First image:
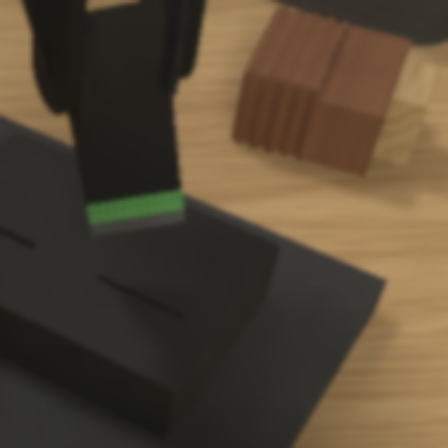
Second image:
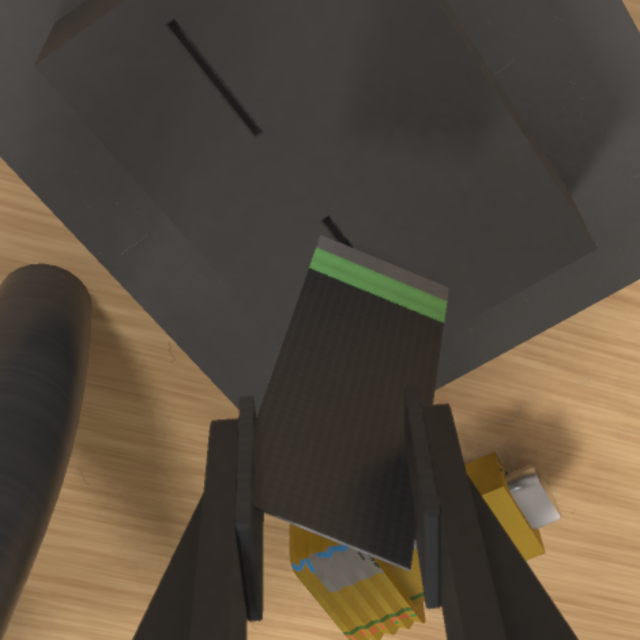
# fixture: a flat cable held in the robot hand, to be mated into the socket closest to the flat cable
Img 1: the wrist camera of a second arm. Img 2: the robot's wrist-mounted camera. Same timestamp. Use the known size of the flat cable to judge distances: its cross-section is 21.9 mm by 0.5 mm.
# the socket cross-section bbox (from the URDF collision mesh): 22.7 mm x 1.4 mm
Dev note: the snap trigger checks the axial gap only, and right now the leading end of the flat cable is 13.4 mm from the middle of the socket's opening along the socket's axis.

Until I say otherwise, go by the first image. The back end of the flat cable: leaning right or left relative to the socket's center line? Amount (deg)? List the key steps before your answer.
Tip at (138, 227)
50 mm back along its center line: (111, 51)
If it were straight, that would be at (162, 38)
The difference has a component of 48.0 px left
At about 5.12 px/mm, that's 48.0 / 5.12 = 9.4 mm
Its back end leans asin(9.4 / 50) = 11° that way, so its tip points right
=> left, 11 deg
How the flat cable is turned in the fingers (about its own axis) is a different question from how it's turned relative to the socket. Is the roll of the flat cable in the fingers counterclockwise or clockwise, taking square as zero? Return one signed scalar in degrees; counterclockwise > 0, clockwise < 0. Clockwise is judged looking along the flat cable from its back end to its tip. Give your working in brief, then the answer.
Across its tip, its midline runs from (94, 234) to (183, 220)
Square in the fingers, that would run from (99, 247) to (177, 208)
So it's rolled about 24° clockwise
=> -24
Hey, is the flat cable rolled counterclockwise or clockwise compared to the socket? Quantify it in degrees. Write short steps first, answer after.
Across its tip, its midline runs from (94, 234) to (183, 220)
Matched to the socket, that would run from (100, 214) to (178, 241)
So it's rolled about 35° counterclockwise
=> counterclockwise, 35 deg
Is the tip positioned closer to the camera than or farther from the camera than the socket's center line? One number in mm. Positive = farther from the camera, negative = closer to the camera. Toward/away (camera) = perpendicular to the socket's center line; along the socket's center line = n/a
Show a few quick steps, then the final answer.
The first image: tip at (138, 227), socket at (140, 295)
The second image: tip at (384, 262), socket at (362, 265)
Let g be the gap along the axis, d the offset away from the first image's camera, and s the offset to the right in the first image
s ≈ -2.6 mm
In the first image it looks 15.7 mm out along the axis: 0.69 g + 0.72 d + 0.01 s = 15.7
In the second image it looks 0.0 mm out along the axis: 0.54 g - 0.66 d + 0.53 s = 0.0
Solving: g = 13.5 mm, d = 8.9 mm
=> 8.9
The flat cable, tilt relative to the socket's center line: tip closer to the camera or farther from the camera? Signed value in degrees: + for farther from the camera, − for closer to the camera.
5
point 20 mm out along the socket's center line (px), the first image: (149, 234)
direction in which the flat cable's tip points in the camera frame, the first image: [0.17, 0.55, 0.81]
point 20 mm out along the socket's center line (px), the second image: (371, 333)
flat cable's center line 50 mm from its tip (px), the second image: (334, 474)
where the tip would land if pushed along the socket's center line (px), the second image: (377, 220)
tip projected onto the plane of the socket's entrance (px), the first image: (133, 268)
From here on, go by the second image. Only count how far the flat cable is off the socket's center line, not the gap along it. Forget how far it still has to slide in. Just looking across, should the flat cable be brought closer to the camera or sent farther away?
farther away
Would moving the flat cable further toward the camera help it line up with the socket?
No
